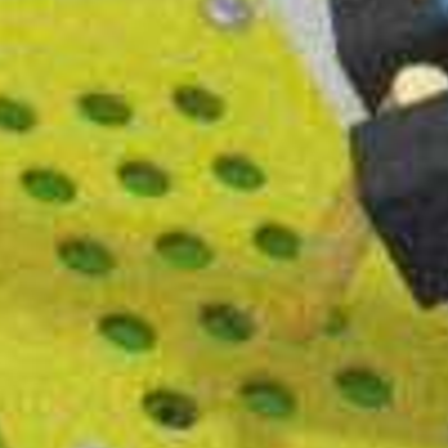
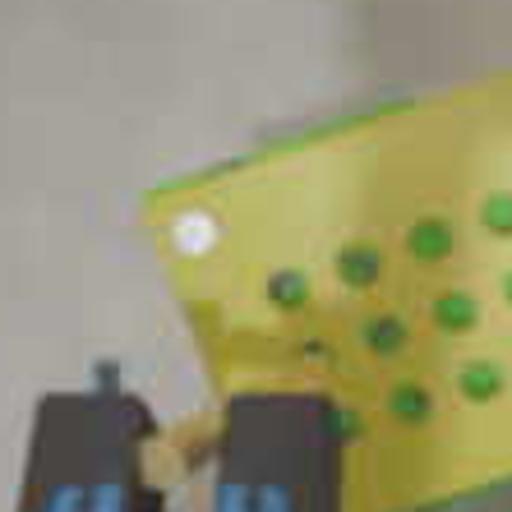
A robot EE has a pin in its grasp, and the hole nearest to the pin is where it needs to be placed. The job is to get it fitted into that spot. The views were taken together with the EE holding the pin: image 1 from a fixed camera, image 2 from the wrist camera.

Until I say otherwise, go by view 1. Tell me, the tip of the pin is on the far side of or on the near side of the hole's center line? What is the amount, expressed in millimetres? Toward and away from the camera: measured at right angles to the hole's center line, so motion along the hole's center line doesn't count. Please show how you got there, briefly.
View 1: leading end at (291, 324), hole at (271, 395)
View 2: leading end at (314, 372), hole at (313, 361)
Let g be the gap along the axis, d the offset away from view 1's camera, and s the offset to the right in view 1
s ≈ -0.5 mm
In view 1 it looks 6.0 mm out along the axis: 0.77 g + 0.64 d = 6.0
In view 2 it looks 0.6 mm across the axis (right is positive): 0.99 d + 0.14 s = 0.6
Solving: g = 7.2 mm, d = 0.7 mm
Answer: Far side, 0.7 mm
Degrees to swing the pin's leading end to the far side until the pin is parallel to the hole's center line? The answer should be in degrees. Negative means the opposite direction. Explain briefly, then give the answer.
If it were straight, the pin would be seen about 51° from end-on
It's seen about 36° from end-on
Its tail end leans 51 - 36 = 15° to the near side, so its leading end points to the far side
Answer: -15
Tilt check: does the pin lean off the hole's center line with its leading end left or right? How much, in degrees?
Left, 5°
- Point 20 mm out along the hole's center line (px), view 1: (340, 214)
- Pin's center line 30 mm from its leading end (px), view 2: (186, 448)
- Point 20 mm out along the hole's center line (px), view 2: (292, 403)
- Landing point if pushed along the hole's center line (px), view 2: (320, 358)
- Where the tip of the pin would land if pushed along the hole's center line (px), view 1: (267, 387)
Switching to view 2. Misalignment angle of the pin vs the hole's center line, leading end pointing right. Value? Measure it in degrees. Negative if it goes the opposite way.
16
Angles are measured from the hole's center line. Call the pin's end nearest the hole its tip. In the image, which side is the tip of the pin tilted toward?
Right
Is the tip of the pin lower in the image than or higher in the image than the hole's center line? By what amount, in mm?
Higher, 0.3 mm
